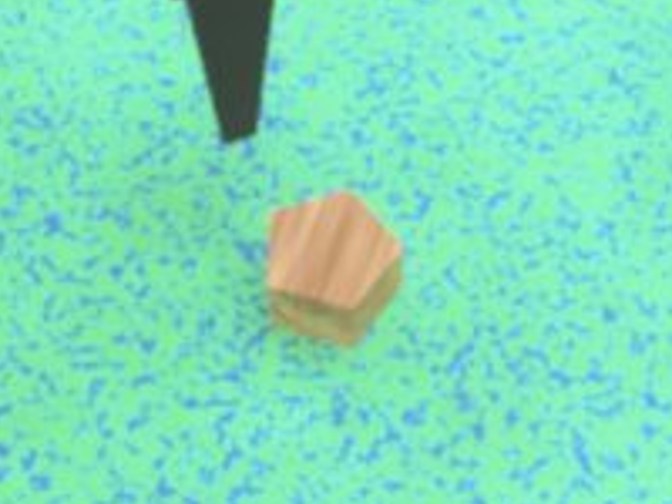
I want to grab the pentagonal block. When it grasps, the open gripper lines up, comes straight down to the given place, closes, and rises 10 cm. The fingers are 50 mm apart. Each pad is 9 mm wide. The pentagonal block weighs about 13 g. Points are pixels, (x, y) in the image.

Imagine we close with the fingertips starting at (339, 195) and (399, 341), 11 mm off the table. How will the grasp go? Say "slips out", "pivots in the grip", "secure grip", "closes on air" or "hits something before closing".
secure grip
